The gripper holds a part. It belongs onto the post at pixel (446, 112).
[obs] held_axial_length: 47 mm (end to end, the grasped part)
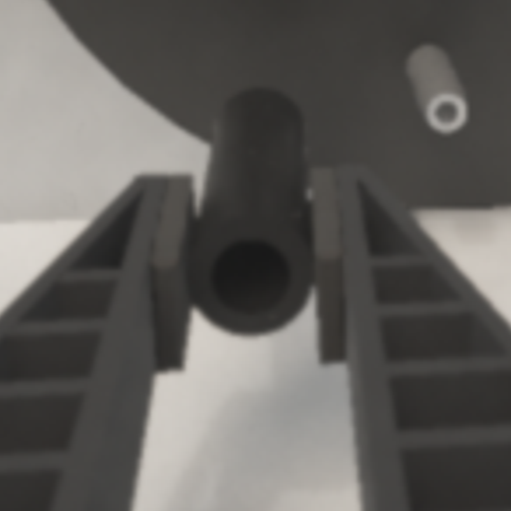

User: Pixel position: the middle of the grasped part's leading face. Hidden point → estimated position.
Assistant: (260, 131)
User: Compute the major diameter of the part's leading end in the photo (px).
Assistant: 92
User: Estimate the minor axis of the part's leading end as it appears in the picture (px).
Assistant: 88
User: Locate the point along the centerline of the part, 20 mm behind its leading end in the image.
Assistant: (256, 182)
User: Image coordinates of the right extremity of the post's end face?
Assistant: (465, 109)
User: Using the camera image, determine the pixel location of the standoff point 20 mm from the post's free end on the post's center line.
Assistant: (468, 166)
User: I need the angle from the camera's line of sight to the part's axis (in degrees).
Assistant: 15
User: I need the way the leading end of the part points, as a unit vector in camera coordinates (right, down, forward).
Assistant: [-0.09, -0.18, 0.98]
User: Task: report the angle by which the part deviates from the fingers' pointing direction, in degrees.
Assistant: 4
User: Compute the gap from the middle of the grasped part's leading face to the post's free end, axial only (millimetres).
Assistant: 9.9
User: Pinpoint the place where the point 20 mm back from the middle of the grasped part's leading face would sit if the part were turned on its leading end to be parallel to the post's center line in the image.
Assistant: (257, 192)
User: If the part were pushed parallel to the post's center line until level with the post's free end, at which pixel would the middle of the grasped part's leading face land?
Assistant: (261, 106)
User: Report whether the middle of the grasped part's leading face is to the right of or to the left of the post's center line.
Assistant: left
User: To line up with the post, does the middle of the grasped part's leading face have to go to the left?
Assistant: no
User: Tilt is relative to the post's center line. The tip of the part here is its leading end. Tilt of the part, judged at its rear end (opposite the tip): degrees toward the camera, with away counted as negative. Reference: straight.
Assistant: 3°
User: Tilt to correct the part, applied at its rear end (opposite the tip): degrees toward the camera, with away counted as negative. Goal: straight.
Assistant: -3°
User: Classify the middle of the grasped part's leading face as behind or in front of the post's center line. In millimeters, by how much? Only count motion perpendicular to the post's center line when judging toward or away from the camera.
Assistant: 5.1 mm in front
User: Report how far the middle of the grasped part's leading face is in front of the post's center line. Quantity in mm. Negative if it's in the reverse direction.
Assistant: 5.1
